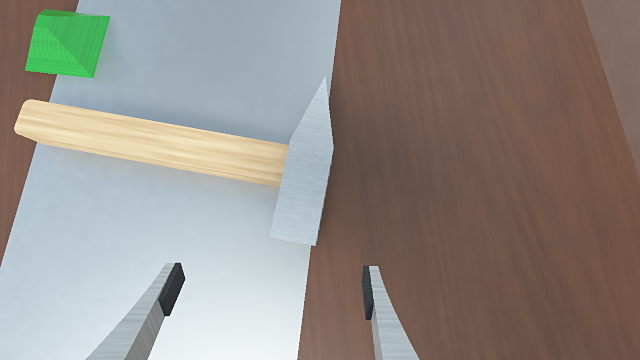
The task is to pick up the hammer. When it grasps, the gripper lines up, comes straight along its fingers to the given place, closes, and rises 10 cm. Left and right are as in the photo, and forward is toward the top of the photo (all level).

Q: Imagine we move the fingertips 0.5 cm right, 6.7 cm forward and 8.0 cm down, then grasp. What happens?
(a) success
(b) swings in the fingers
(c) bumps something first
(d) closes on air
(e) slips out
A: d
